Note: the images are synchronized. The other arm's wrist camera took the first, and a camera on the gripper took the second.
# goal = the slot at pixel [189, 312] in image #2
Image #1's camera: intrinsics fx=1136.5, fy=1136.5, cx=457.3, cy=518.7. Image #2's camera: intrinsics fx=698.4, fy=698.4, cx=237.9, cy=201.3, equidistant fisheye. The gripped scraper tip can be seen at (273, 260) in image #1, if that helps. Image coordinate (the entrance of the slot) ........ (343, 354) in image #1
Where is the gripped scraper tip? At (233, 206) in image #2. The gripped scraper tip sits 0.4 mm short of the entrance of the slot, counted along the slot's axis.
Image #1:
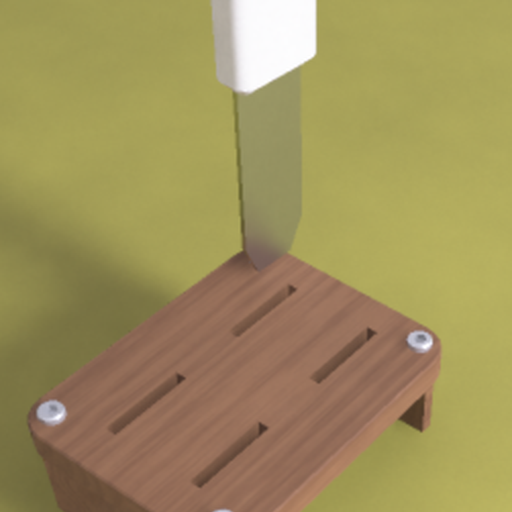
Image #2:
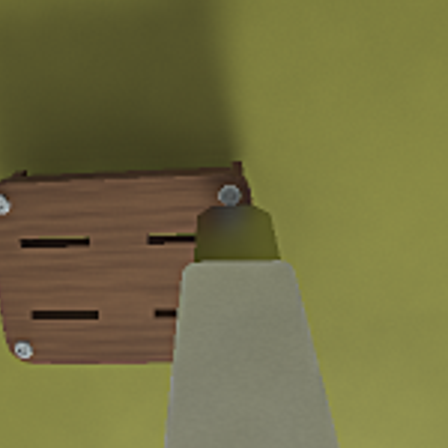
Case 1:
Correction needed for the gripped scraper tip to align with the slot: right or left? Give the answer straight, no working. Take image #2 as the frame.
left

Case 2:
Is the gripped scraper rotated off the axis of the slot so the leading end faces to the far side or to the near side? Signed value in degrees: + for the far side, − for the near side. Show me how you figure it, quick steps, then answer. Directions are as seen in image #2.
If it were straight, the gripped scraper would be seen about 17° from end-on
It's seen about 18° from end-on
Its rear end leans 18 - 17 = 1° to the far side, so its leading end points to the near side
Final answer: -1

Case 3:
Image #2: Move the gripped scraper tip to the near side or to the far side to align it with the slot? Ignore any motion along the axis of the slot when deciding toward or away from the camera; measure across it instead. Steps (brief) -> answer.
Image #2: leading end at (233, 206), slot at (189, 312)
Image #1: leading end at (273, 260), slot at (343, 354)
Let g be the gap along the axis, d the offset away from image #2's camera, and s the offset to the right in image #2
s ≈ 9.0 mm
In image #2 it looks -28.1 mm out along the axis: 0.45 g + 0.89 d - 0.05 s = -28.1
In image #1 it looks 20.2 mm out along the axis: 0.72 g - 0.5 d + 0.48 s = 20.2
Solving: g = 0.4 mm, d = -31.2 mm
Final answer: far side

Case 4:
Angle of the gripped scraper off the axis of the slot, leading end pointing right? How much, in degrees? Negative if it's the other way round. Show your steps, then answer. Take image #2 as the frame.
Leading end at (233, 206)
50 mm back along its center line: (239, 290)
If it were straight, that would be at (232, 287)
The difference has a component of 6.9 px right
At about 5.41 px/mm, that's 6.9 / 5.41 = 1.3 mm
Its rear end leans asin(1.3 / 50) = 1° that way, so its leading end points left
Final answer: -1
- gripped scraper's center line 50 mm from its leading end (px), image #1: (266, 43)
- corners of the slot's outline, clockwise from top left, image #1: (308, 377), (367, 326), (377, 332), (319, 383)
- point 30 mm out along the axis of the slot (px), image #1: (342, 235)
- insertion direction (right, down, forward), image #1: [-0.07, 0.62, 0.78]
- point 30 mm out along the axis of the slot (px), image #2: (181, 370)
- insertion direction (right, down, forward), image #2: [0.00, -0.29, 0.96]
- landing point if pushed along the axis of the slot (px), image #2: (233, 205)
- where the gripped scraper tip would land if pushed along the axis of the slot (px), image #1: (273, 262)

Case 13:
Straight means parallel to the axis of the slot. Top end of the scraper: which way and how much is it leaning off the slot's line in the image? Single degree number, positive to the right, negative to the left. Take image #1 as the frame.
2°
